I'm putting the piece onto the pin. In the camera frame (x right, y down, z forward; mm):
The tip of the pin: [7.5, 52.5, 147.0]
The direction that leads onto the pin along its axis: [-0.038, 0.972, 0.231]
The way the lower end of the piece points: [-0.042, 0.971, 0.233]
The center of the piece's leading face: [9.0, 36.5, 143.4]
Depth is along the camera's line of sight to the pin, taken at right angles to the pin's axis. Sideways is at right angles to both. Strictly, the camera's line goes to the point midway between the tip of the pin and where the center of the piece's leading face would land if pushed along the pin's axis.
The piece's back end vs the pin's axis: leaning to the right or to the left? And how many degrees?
0°

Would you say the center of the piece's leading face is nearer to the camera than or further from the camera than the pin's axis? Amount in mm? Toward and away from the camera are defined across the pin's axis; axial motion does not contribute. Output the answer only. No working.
0 mm

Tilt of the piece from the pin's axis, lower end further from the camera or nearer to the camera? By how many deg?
0°

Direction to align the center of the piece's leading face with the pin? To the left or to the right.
Left
